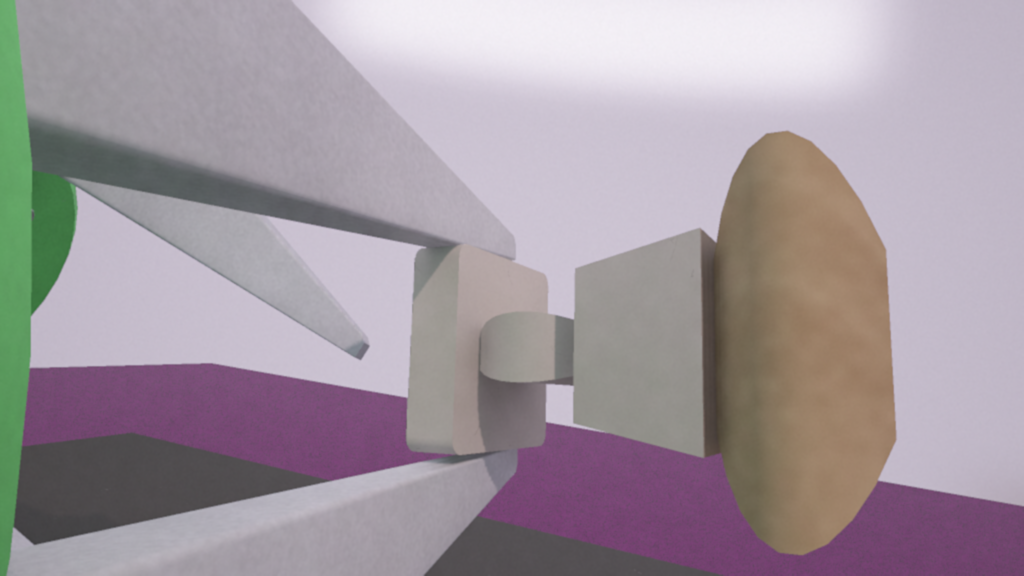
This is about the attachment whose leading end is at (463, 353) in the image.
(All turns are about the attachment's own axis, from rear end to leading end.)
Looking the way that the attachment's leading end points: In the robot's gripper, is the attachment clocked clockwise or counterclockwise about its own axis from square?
Clockwise
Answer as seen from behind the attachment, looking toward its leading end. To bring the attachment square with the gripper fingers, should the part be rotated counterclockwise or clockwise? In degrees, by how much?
4 degrees counterclockwise
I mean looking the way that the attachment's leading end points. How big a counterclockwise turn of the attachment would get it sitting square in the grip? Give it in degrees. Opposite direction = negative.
4
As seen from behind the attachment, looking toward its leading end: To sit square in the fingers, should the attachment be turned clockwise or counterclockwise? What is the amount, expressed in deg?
4 degrees counterclockwise
